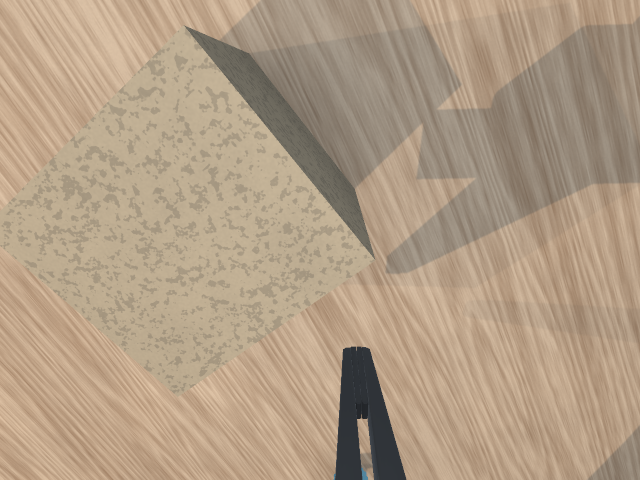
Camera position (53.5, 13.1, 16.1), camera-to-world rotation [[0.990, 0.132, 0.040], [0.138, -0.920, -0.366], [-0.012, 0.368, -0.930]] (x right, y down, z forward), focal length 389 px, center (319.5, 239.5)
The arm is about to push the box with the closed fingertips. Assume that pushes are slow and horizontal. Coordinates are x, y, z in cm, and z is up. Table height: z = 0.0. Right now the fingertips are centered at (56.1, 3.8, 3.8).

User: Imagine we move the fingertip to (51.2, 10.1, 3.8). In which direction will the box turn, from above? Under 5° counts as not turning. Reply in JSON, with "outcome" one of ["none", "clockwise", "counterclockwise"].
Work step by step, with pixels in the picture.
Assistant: The push goes from (355, 353) to (238, 176).
In the picture, it goes mostly up.
The center of mass is at (217, 203).
The push's line passes right of the center of mass.
Pushing up, right of the center of mass, turns it counterclockwise.
Answer: {"outcome": "counterclockwise"}

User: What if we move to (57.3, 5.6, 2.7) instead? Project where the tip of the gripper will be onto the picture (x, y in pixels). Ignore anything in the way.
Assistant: (392, 303)
